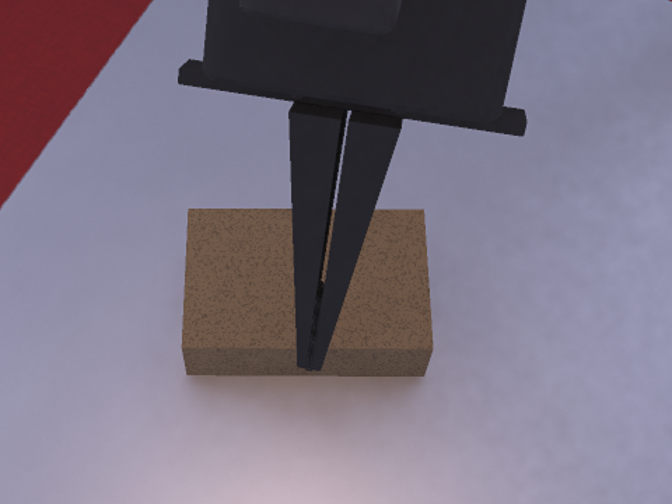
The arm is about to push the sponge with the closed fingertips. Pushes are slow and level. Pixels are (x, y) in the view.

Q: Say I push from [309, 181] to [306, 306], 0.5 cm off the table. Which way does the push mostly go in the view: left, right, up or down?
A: down

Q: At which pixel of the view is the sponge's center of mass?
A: [305, 292]

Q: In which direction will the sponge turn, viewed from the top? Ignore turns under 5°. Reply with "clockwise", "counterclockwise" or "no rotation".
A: no rotation
